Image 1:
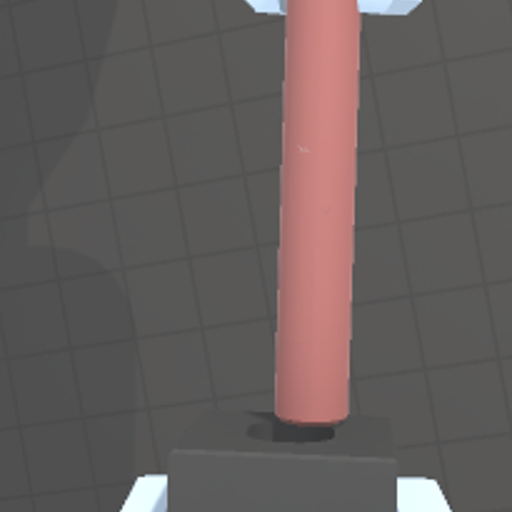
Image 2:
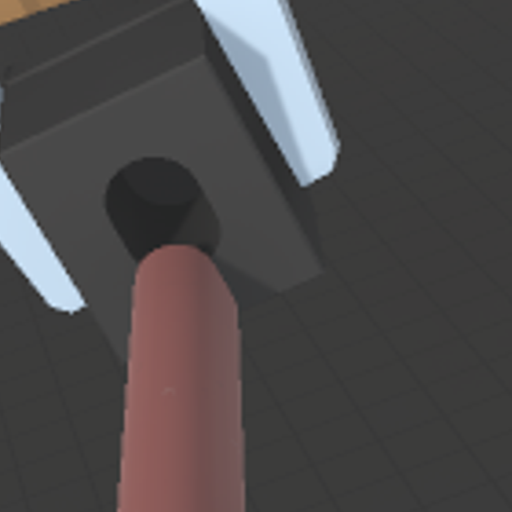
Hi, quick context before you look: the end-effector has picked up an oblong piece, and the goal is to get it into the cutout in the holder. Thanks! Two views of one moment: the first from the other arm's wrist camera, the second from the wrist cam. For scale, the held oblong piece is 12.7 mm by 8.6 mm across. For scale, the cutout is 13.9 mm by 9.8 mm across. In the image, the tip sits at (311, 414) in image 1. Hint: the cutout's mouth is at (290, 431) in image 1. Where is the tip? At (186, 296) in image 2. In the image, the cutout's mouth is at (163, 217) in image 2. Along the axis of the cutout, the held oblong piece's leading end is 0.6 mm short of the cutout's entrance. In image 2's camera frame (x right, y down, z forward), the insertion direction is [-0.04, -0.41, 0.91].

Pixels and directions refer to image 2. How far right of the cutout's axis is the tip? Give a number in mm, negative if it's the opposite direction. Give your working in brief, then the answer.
Tip at (186, 296), cutout at (163, 217)
Gap along the axis ≈ 0.6 mm
Pushed straight in, it lands at (186, 293)
Its miss has a component of 19.6 px right
Scale that way ≈ 9.84 px/mm
Offset = 19.6 / 9.84 = 2.0 mm
Final answer: 2.0

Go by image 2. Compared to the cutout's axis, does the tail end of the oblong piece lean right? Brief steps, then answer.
Tip at (186, 296)
30 mm back along its center line: (184, 443)
If it were straight, that would be at (196, 463)
The difference has a component of 11.5 px left
At about 11.27 px/mm, that's 11.5 / 11.27 = 1.0 mm
Its tail end leans asin(1.0 / 30) = 2° that way, so its tip points right
Final answer: no

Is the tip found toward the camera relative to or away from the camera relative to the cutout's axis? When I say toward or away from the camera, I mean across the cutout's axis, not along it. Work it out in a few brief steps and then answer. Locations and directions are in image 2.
Image 2: tip at (186, 296), cutout at (163, 217)
Image 1: tip at (311, 414), cutout at (290, 431)
Let g be the gap along the axis, d the offset away from image 2's camera, and s the offset to the right in image 2
s ≈ 2.0 mm
In image 2 it looks 8.2 mm out along the axis: 0.46 g + 0.89 d - 0.01 s = 8.2
In image 1 it looks 2.1 mm out along the axis: 0.99 g + 0.15 d + 0.08 s = 2.1
Solving: g = 0.6 mm, d = 8.9 mm
Final answer: away

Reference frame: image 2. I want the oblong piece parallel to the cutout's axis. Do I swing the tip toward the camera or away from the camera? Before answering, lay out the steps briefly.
If it were straight, the oblong piece would be seen about 30° from end-on
It's seen about 26° from end-on
Its tail end leans 30 - 26 = 4° toward the camera, so its tip points away from the camera
Final answer: toward
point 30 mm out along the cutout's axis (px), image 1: (299, 164)
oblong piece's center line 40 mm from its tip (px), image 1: (321, 76)
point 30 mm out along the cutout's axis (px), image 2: (169, 374)
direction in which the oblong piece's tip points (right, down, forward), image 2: [0.00, -0.34, 0.94]
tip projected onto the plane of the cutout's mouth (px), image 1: (311, 419)
